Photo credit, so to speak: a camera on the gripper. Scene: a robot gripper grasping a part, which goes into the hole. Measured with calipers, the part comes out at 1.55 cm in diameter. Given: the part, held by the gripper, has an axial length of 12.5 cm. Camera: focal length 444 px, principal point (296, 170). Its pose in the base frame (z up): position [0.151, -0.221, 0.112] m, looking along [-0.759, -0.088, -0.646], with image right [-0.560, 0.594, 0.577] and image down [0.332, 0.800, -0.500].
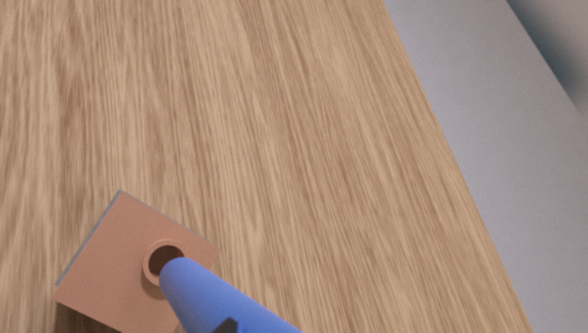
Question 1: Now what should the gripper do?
Shift the part 0.9 mm up in the image. Then guide it straight in.
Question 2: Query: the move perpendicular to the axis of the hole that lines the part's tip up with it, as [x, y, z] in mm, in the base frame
[-0.2, -0.8, 0.3]
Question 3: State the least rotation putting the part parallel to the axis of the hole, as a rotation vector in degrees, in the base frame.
[0, 0, 0]
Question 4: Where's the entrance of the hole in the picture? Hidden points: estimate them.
(167, 263)
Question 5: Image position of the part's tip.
(180, 279)
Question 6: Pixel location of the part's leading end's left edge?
(158, 280)
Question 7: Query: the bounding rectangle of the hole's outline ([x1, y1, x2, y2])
[148, 245, 185, 281]
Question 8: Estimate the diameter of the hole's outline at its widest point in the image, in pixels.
38 px
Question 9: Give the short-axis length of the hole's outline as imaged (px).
35 px
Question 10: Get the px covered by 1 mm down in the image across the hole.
2.3
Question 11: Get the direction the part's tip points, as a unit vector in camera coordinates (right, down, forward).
[-0.38, 0.07, 0.92]
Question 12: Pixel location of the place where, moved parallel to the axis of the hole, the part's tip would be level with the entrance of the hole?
(167, 265)
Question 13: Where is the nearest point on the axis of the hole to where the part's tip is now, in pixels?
(180, 276)
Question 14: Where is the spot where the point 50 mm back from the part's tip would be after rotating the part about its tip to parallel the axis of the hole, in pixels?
(209, 308)
